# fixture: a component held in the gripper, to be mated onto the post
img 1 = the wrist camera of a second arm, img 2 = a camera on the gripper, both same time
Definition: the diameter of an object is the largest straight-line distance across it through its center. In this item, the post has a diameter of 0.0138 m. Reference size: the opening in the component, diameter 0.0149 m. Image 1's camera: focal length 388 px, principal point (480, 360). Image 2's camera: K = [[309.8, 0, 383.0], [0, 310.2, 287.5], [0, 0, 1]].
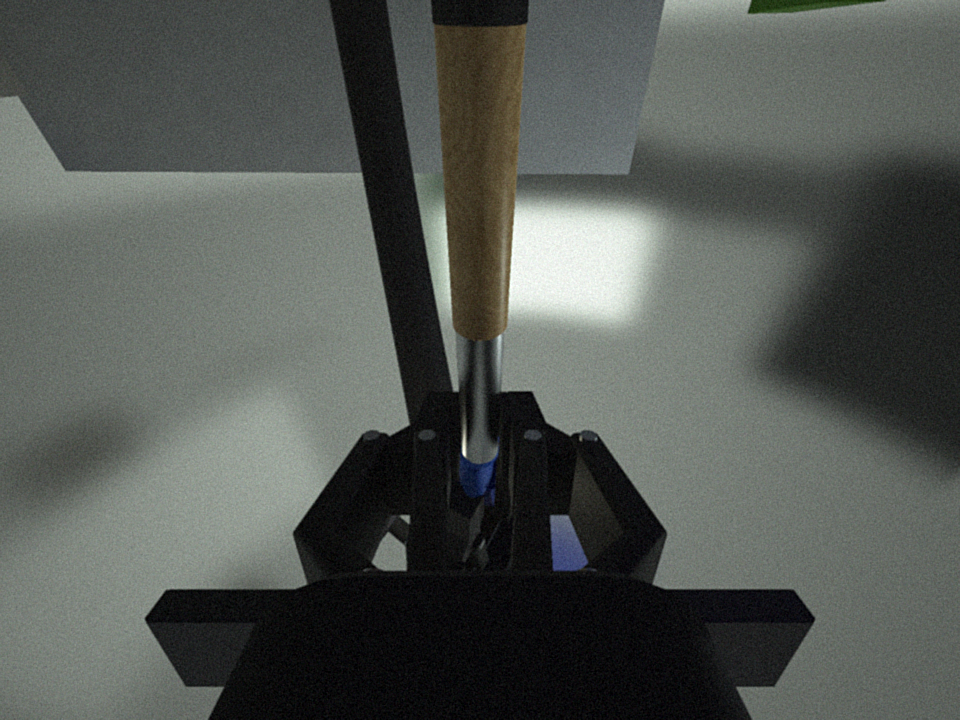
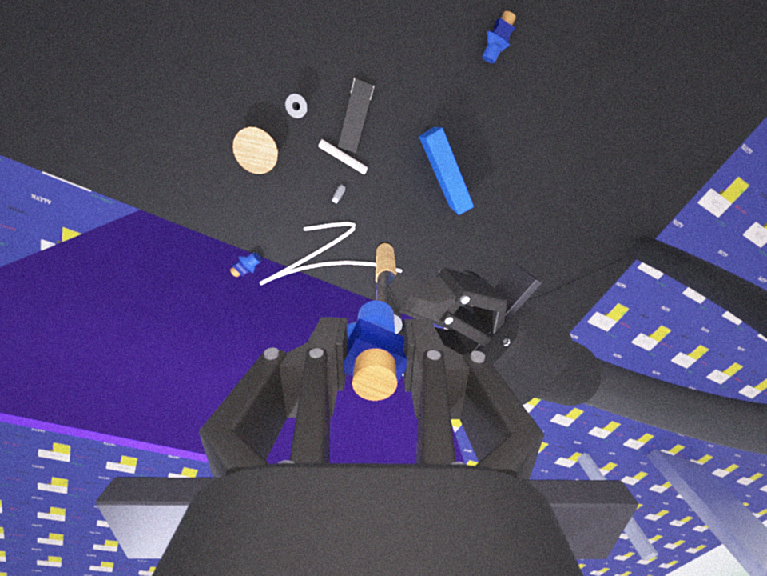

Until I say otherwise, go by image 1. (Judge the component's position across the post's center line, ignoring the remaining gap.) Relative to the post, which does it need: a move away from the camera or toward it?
toward

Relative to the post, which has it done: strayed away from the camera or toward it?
away
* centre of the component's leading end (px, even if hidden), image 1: (476, 429)
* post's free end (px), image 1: (479, 447)
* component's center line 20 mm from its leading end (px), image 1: (476, 457)
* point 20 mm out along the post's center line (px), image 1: (479, 474)
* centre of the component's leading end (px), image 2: (376, 316)
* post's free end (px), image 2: (388, 325)
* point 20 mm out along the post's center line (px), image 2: (390, 347)
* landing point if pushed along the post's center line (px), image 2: (376, 315)
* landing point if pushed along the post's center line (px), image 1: (476, 429)

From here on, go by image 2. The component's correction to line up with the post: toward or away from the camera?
Away
